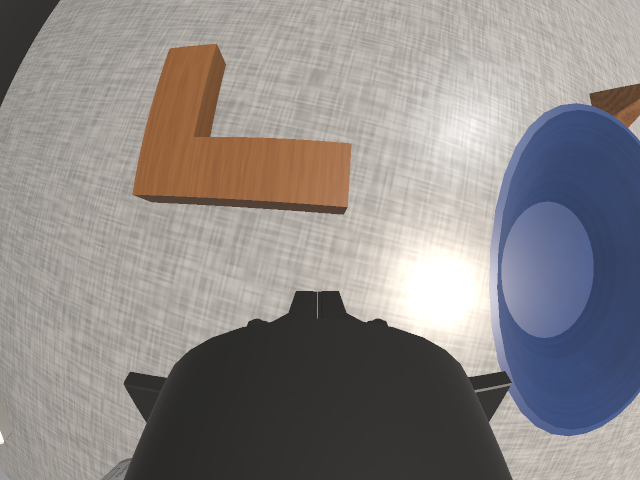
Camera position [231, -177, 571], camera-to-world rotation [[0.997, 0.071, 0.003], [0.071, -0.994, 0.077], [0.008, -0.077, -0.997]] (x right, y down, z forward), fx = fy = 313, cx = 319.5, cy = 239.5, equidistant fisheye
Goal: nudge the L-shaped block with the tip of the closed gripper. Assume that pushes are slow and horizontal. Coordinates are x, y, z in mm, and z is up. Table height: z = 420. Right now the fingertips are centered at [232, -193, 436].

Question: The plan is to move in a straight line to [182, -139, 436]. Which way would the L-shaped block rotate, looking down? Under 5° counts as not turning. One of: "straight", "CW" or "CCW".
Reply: straight

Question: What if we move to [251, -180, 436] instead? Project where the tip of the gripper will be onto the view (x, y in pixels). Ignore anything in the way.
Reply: [362, 273]

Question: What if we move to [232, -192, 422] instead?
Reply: [317, 294]
